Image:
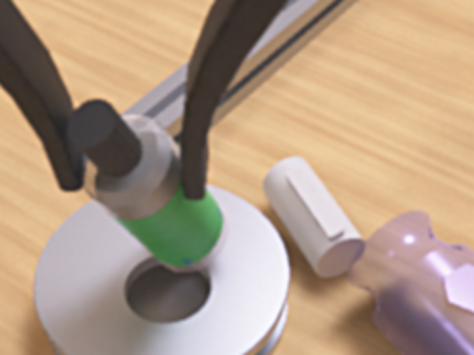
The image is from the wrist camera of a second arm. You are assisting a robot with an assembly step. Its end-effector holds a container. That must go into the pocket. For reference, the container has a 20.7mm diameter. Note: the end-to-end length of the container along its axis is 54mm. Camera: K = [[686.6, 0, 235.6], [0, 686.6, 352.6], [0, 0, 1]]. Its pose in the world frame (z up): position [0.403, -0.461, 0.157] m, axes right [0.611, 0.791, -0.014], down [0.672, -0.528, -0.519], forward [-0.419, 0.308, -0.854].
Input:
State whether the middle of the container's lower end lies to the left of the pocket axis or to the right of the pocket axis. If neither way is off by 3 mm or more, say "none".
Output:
Right
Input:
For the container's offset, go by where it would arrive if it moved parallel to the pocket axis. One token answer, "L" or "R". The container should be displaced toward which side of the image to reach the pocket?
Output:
L
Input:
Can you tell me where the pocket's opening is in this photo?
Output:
[168, 287]
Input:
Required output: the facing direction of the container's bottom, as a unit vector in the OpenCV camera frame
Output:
[0.29, 0.24, 0.93]
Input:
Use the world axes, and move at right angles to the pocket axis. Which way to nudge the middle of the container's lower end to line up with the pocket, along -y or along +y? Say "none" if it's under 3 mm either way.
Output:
-y
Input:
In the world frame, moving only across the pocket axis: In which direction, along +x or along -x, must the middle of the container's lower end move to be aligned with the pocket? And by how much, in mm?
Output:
+x, 5.9 mm
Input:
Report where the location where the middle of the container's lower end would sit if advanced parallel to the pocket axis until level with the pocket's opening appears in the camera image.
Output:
[194, 249]
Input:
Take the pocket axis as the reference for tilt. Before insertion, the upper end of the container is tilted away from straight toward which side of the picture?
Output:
Left
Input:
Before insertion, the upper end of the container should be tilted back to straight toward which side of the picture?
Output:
Right
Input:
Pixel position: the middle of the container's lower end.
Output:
[192, 237]
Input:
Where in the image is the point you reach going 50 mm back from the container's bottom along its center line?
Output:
[101, 133]
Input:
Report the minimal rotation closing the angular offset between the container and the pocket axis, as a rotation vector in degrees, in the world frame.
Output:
[-23, -3, 0]
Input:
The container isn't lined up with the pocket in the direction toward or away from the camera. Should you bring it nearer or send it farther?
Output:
Nearer
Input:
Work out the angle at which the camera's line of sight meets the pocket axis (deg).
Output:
37°
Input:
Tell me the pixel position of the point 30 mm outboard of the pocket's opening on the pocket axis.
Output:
[154, 204]
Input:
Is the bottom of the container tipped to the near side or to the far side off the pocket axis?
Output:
Far side
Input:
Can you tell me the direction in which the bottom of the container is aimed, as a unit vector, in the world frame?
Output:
[-0.05, 0.39, -0.92]
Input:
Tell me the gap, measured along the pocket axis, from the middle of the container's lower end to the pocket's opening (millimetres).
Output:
4.9 mm
